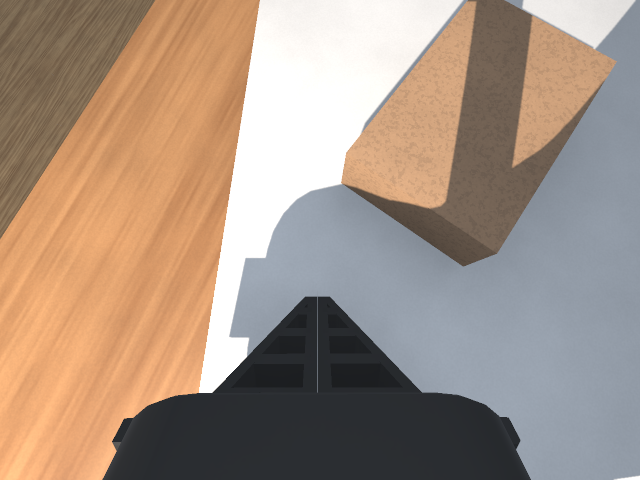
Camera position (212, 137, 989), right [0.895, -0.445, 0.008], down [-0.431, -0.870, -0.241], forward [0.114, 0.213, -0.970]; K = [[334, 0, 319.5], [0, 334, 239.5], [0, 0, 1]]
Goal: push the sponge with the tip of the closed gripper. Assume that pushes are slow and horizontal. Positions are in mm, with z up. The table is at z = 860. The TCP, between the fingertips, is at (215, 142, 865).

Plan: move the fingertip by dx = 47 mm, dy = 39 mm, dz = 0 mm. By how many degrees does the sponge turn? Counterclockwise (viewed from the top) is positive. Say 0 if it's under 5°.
-10

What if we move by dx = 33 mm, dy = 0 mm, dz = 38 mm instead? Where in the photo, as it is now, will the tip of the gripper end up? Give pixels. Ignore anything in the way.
(430, 245)

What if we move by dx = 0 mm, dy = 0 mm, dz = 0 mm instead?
(317, 307)

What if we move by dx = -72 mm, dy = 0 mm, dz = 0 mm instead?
(124, 404)

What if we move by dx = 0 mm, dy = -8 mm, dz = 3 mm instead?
(327, 328)
